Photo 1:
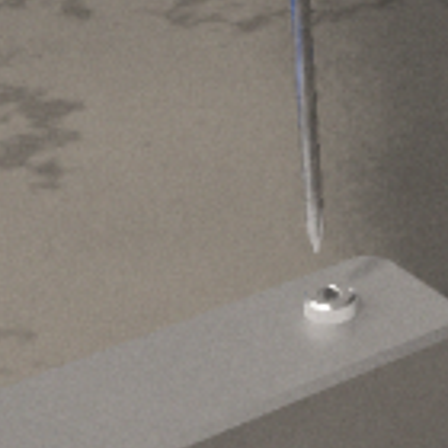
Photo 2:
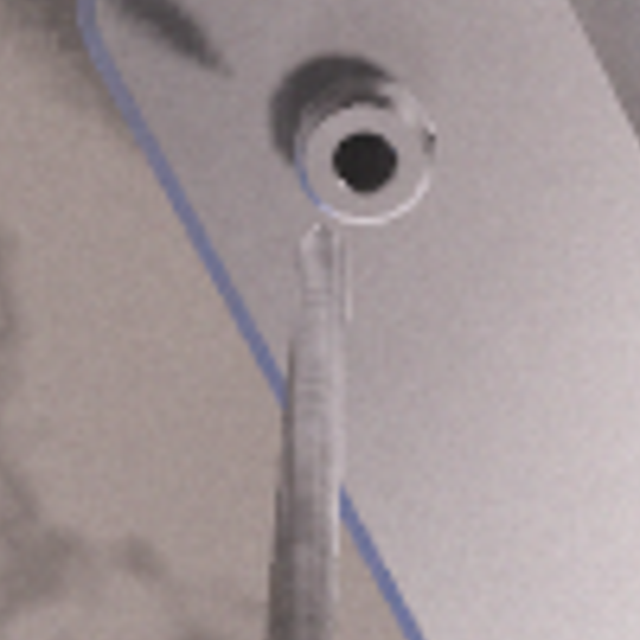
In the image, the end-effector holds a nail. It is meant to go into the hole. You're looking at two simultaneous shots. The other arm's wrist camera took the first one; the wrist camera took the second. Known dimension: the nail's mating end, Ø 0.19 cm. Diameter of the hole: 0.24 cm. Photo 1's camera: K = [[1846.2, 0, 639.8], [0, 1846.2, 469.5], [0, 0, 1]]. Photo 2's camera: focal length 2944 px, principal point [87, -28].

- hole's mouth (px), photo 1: [329, 293]
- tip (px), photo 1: [316, 252]
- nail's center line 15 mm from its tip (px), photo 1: [307, 117]
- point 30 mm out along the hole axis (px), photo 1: [319, 17]
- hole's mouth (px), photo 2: [364, 162]
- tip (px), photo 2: [325, 225]
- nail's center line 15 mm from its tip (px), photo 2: [313, 403]
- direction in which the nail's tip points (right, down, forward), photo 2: [0.10, -0.30, 0.95]
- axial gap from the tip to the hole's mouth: 4.0 mm
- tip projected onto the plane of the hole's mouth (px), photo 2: [325, 186]
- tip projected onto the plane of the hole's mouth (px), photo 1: [317, 286]
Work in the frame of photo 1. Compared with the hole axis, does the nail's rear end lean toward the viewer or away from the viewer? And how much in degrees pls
away, 1°
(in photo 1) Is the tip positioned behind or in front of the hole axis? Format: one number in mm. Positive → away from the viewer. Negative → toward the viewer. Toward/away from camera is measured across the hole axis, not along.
1.4
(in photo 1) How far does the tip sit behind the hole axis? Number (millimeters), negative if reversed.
1.4
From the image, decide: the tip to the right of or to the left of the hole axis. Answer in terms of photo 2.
left
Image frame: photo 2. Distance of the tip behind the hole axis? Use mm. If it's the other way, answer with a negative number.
1.0
